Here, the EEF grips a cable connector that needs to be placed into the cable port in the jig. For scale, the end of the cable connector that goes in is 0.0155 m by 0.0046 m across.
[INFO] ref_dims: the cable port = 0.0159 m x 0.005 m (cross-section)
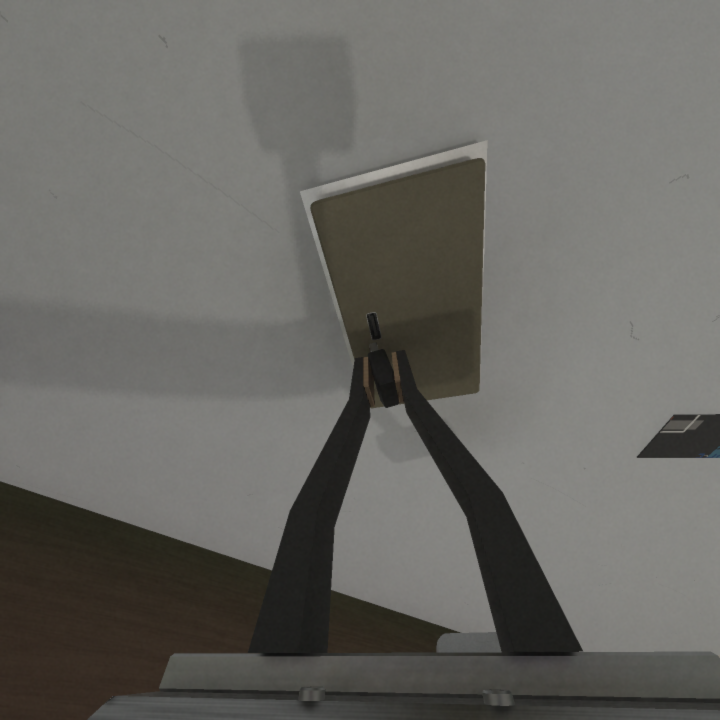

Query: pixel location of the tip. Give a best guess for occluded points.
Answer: [375, 353]
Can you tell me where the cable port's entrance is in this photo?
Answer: [374, 326]
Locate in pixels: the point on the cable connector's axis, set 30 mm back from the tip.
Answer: [388, 391]
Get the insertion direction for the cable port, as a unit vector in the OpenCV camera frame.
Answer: [0.02, -0.55, 0.83]
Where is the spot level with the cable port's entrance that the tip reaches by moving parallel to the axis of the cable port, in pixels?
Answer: [375, 351]
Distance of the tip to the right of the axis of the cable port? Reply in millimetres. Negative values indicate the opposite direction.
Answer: +0.1
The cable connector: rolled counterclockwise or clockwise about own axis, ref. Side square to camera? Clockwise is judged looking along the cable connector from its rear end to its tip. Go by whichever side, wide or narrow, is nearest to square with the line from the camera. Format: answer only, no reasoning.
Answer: Clockwise
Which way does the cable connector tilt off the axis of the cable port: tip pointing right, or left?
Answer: Left
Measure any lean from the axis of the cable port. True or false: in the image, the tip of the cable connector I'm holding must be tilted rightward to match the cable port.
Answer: True
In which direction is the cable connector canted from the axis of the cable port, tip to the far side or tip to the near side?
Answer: Near side
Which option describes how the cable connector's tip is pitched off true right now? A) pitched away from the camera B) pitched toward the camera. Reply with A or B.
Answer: B
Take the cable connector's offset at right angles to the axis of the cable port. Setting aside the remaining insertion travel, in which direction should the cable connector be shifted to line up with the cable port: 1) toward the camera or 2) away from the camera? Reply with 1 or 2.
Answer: 1
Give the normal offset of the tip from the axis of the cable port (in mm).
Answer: 15.8 mm
